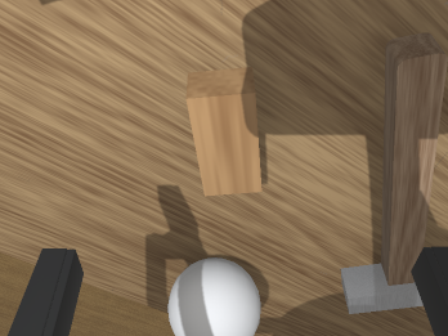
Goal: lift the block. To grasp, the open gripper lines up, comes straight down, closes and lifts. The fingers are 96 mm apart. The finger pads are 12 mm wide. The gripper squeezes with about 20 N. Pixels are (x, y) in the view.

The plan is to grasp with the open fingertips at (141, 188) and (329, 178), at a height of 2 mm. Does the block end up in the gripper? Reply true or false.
false
